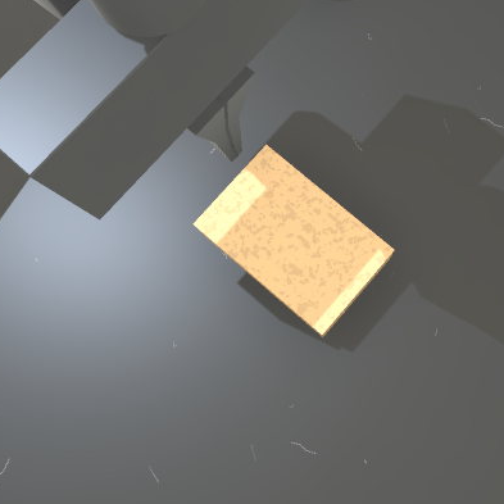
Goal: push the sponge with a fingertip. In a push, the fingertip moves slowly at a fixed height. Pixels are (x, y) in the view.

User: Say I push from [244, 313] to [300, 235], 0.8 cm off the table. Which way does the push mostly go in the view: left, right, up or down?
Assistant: up

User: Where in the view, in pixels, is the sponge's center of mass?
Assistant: [295, 242]

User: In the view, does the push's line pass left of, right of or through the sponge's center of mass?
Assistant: Through it

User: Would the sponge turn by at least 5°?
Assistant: No
